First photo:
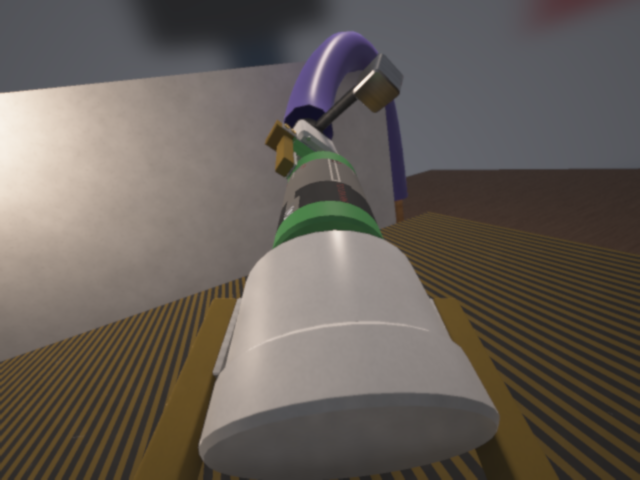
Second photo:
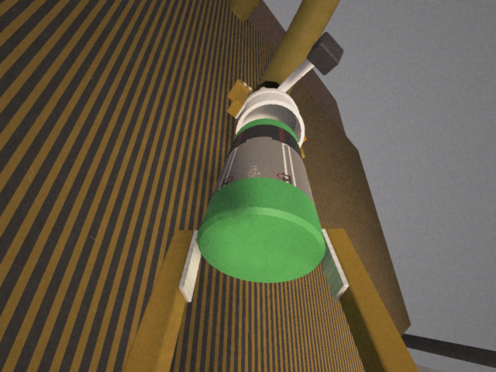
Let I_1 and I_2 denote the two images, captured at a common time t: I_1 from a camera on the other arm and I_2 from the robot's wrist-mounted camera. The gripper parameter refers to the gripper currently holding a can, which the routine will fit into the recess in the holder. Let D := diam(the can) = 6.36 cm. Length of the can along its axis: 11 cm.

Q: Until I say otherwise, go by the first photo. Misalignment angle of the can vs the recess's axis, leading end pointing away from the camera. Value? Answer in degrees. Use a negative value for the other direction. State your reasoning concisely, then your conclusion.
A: Leading end at x=329, y=268
50 mm back along its center line: x=325, y=220
If it were straight, that would be at x=322, y=218
The difference has a component of 2.4 px away from the camera
At about 1.18 px/mm, that's 2.4 / 1.18 = 2.0 mm
Its back end leans asin(2.0 / 50) = 2° that way, so its leading end points towards the camera
Answer: -2
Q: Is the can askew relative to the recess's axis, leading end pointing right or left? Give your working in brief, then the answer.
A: Leading end at x=329, y=268
50 mm back along its center line: x=325, y=220
If it were straight, that would be at x=322, y=218
The difference has a component of 2.5 px right
At about 1.41 px/mm, that's 2.5 / 1.41 = 1.8 mm
Its back end leans asin(1.8 / 50) = 2° that way, so its leading end points left
Answer: left
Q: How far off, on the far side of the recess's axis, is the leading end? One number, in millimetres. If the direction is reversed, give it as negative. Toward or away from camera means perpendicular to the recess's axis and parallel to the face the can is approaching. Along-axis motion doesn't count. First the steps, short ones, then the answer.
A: The first photo: leading end at x=329, y=268, recess at x=330, y=298
The second photo: leading end at x=264, y=150, recess at x=269, y=136
Let g be the gap along the axis, d the offset away from the first photo's camera, and s the offset to the right in the first photo
s ≈ 1.4 mm
In the first photo it looks 15.3 mm out along the axis: 0.79 g - 0.61 d + 0.01 s = 15.3
In the second photo it looks 12.3 mm out along the axis: 0.4 g + 0.55 d - 0.73 s = 12.3
Solving: g = 24.4 mm, d = 6.5 mm
Answer: 6.5
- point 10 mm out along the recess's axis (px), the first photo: x=328, y=280
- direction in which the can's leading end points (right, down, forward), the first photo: [0.02, 0.58, -0.81]
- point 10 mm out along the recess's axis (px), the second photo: x=270, y=140
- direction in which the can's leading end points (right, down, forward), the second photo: [0.10, -0.62, 0.78]
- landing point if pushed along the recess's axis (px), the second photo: x=264, y=140
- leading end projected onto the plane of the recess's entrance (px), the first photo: x=335, y=306
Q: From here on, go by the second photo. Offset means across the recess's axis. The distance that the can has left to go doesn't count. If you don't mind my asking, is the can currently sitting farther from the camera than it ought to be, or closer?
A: farther
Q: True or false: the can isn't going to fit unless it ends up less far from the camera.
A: True
